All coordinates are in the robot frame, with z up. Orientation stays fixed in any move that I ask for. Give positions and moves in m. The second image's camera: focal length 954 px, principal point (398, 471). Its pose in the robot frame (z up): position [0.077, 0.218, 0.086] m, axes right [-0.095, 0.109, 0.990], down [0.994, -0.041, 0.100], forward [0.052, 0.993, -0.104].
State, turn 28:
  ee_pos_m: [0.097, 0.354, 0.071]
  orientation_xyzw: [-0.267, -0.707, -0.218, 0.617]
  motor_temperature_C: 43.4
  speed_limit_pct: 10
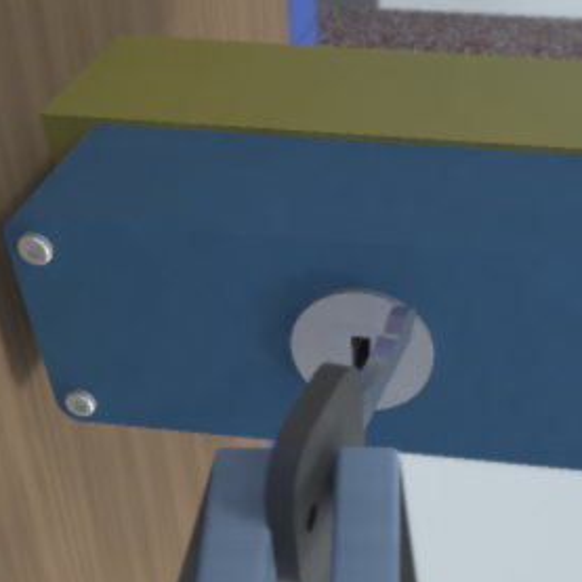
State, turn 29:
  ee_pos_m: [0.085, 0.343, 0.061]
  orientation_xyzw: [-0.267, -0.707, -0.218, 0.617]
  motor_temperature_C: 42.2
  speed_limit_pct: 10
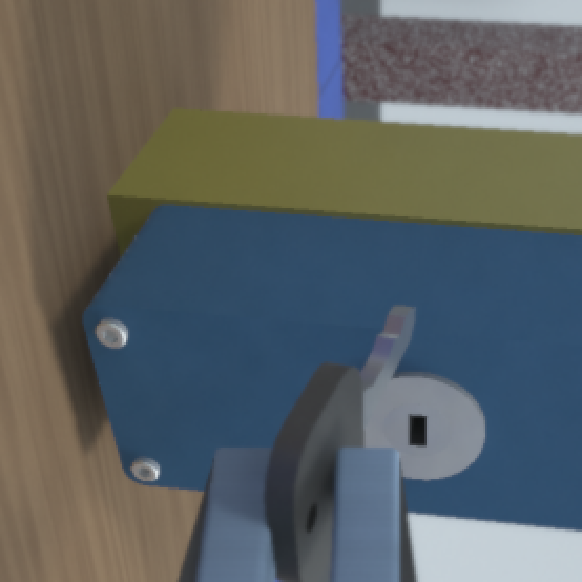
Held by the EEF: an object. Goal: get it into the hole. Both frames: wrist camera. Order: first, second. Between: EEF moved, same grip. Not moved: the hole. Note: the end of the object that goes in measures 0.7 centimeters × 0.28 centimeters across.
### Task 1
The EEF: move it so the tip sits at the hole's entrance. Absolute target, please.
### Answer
[0.104, 0.365, 0.063]
